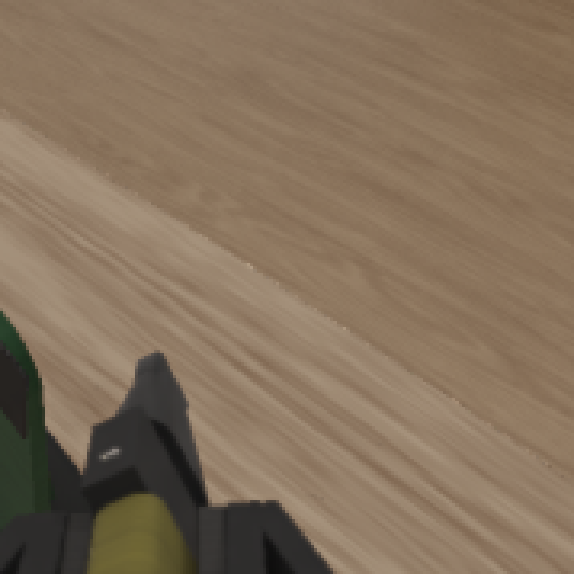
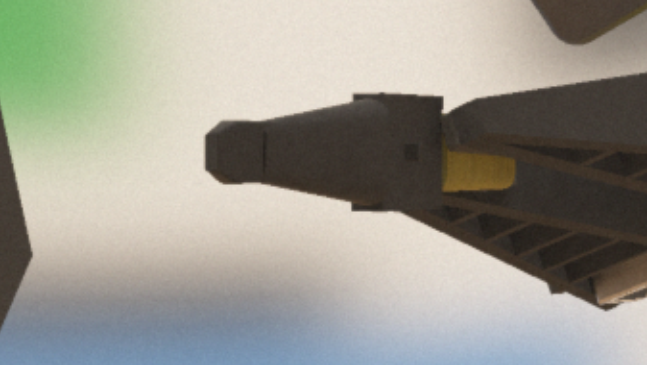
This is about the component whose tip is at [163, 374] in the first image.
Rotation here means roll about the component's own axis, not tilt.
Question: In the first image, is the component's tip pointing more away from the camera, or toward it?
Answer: Away

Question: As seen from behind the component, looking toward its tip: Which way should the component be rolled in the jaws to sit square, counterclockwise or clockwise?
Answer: Clockwise
